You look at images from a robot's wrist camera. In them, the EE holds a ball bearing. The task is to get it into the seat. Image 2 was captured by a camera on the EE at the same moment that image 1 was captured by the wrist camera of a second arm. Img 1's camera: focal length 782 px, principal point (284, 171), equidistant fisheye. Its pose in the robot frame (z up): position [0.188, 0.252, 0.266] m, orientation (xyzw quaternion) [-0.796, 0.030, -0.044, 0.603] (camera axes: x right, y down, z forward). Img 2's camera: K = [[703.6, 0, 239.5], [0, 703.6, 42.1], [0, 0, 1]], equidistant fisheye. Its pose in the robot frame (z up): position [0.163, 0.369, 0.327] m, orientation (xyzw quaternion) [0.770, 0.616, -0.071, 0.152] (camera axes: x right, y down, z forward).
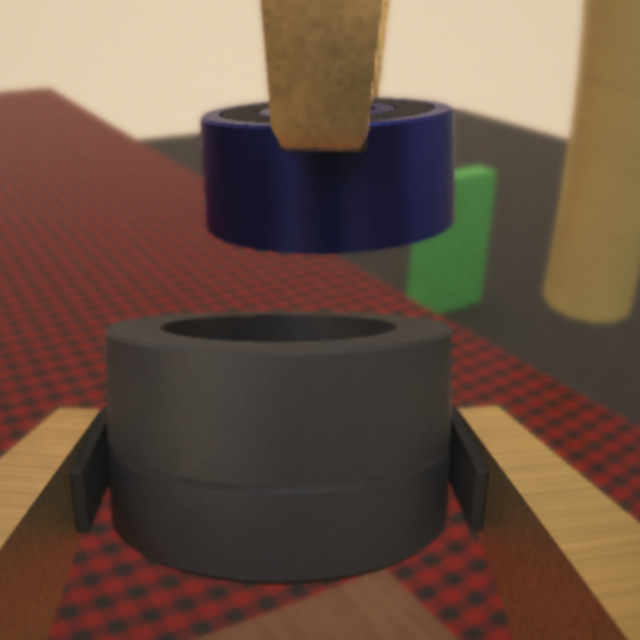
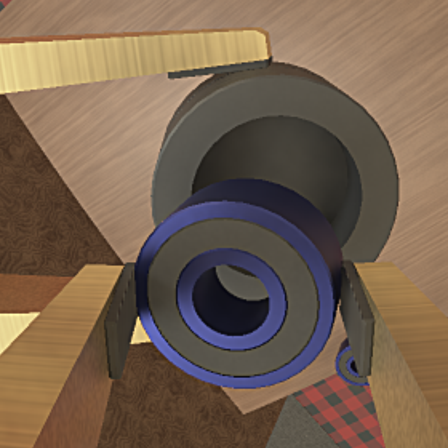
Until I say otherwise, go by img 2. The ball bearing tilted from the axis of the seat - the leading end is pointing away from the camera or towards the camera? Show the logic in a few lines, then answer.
Leading end at (250, 268)
10 mm back along its center line: (234, 295)
If it were straight, that would be at (254, 296)
The difference has a component of 4.7 px towards the camera
At about 6.79 px/mm, that's 4.7 / 6.79 = 0.7 mm
Its tail end leans asin(0.7 / 10) = 4° that way, so its leading end points away from the camera
Answer: away
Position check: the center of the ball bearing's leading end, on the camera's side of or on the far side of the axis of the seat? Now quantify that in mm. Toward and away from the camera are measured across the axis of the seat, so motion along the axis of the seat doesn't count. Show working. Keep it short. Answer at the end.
Img 2: leading end at (250, 268), seat at (277, 200)
Img 1: leading end at (330, 218), seat at (278, 326)
Let g be the gap along the axis, d the offset away from img 2's camera, and s the offset to the right in img 2
s ≈ -6.5 mm
In img 2 it looks 8.1 mm out along the axis: 0.3 g + 0.95 d + 0.09 s = 8.1
In img 1 it looks 11.8 mm out along the axis: 0.99 g + 0.01 d + 0.11 s = 11.8
Solving: g = 12.6 mm, d = 5.2 mm
Answer: far side, 5.2 mm
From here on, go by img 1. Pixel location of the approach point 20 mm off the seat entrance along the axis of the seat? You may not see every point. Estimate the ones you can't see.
(278, 156)
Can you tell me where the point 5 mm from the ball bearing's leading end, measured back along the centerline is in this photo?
(329, 173)
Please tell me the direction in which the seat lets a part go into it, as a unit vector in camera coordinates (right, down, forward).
[0.00, 1.00, -0.08]
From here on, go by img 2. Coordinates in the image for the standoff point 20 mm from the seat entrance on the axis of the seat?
(292, 243)
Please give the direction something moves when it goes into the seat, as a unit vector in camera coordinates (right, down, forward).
[-0.05, -0.07, 1.00]
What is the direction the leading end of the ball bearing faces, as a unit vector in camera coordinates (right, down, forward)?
[0.22, -0.06, 0.97]
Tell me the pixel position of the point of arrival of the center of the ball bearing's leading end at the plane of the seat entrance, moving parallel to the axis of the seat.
(245, 239)
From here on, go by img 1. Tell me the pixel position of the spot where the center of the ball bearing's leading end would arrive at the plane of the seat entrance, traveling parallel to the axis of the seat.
(330, 332)
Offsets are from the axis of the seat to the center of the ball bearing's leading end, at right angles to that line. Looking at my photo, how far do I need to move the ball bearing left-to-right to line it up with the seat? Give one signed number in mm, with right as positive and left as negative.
-5.9 mm
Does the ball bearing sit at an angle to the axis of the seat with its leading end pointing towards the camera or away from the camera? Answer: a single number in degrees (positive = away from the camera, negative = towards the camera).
16
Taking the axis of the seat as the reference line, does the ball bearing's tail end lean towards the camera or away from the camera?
towards
